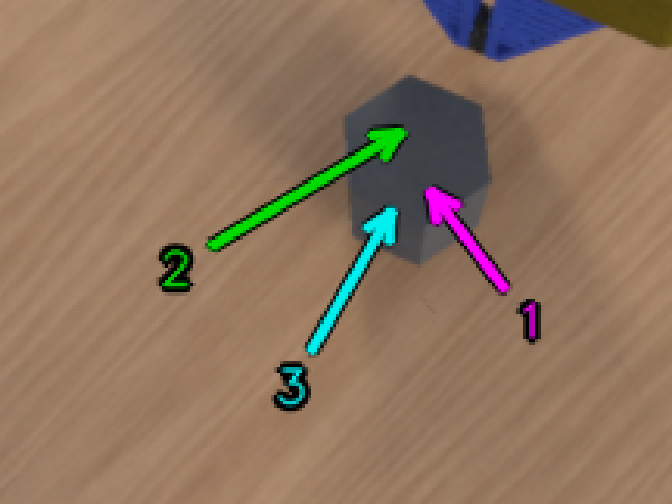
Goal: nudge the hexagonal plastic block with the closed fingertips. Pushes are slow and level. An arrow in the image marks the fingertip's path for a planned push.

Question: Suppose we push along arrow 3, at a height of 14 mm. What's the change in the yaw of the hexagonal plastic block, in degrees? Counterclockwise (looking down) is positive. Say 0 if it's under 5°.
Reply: 0
